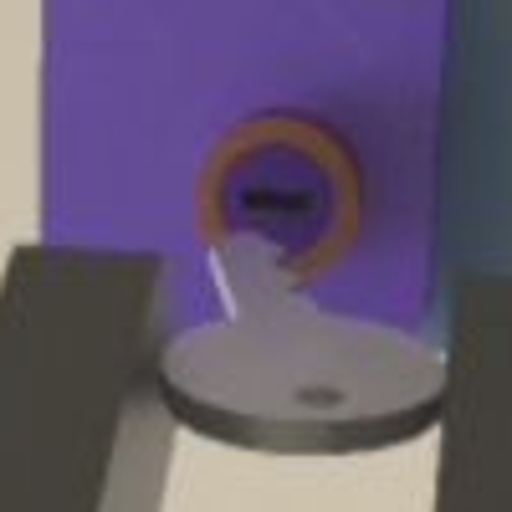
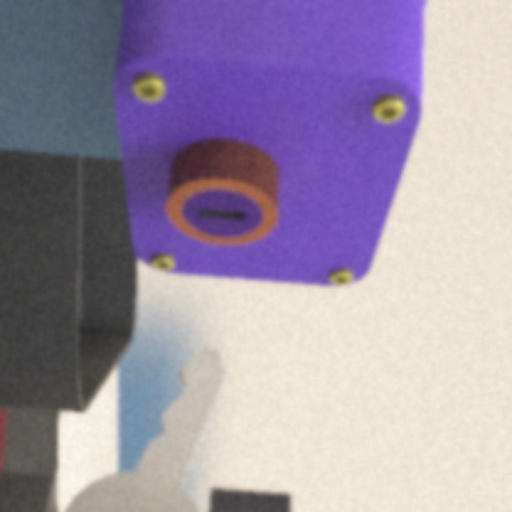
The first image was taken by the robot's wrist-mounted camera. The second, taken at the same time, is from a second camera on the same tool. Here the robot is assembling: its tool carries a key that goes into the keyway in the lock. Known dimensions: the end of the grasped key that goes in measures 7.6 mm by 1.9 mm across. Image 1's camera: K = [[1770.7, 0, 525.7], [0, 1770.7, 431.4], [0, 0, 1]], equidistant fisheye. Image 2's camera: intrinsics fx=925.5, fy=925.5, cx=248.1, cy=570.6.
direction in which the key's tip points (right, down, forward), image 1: [-0.27, -0.41, 0.87]
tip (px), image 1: (246, 243)
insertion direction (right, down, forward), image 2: [0.06, -0.98, 0.21]
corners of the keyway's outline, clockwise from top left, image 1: (240, 188), (311, 192), (310, 213), (239, 208)
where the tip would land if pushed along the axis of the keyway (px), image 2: (221, 218)
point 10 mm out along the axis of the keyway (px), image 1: (263, 221)
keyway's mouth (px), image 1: (275, 200)
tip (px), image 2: (210, 351)
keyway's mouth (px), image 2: (222, 214)
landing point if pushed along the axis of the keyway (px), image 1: (277, 190)
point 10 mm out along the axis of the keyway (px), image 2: (218, 268)
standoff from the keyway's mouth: 24.3 mm

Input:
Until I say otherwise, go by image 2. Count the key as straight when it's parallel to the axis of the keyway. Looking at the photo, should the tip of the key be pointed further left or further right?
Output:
It should be pointed further left.
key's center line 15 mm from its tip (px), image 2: (178, 430)
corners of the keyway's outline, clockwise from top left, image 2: (198, 208), (246, 212), (246, 220), (198, 216)

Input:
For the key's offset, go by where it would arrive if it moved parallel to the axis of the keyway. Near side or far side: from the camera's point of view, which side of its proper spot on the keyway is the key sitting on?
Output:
Far side

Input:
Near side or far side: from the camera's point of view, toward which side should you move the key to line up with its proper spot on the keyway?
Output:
Near side

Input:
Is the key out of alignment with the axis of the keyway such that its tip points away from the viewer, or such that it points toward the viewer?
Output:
away

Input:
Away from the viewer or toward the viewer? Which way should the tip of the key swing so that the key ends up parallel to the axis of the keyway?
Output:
toward

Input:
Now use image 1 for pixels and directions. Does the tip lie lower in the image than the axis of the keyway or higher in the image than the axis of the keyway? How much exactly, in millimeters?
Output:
higher, 1.1 mm

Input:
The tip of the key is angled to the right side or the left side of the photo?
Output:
It is angled to the left side.

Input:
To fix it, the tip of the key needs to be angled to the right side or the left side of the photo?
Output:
It needs to be angled to the right side.

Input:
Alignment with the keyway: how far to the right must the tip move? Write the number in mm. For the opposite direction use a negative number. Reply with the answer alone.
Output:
-0.3

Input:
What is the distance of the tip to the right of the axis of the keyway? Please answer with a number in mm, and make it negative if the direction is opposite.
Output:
+0.3

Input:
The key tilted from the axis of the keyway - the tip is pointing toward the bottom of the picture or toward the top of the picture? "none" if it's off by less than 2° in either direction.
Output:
up

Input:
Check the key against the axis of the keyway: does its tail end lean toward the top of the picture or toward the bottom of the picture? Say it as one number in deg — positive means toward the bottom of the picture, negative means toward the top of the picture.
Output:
+5
